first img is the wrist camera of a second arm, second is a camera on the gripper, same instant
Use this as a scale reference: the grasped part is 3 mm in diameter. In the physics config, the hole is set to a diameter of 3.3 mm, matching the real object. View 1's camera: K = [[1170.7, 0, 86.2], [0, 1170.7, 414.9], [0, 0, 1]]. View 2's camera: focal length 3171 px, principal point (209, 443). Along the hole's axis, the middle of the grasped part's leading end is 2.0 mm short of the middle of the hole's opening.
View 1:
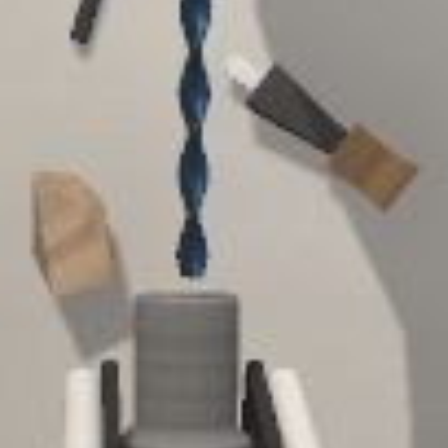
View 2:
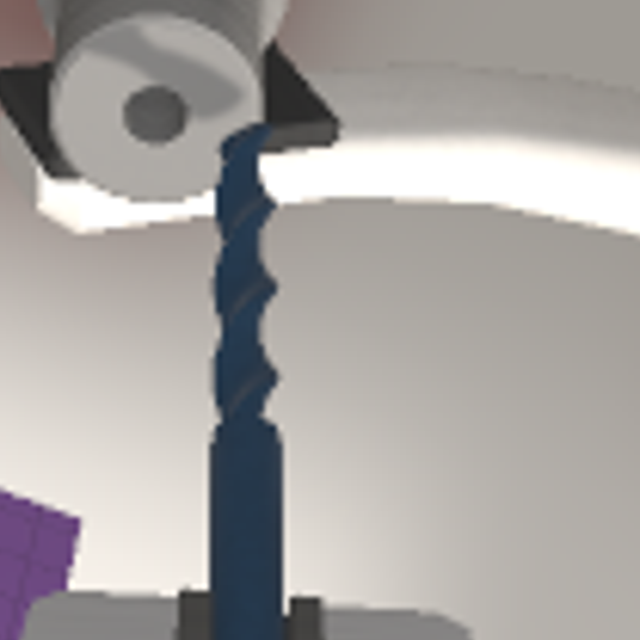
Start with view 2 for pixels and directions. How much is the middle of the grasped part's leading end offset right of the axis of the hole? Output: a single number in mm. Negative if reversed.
5
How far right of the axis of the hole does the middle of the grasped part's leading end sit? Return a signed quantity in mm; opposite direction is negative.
5
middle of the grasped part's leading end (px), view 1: (191, 277)
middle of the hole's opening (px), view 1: (187, 294)
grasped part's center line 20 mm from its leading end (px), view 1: (194, 66)
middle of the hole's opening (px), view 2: (155, 115)
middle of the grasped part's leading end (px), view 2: (245, 139)
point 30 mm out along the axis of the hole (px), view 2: (139, 453)
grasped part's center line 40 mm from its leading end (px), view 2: (246, 630)
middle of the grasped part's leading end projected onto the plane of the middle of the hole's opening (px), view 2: (245, 120)
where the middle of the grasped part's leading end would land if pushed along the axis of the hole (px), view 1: (191, 297)
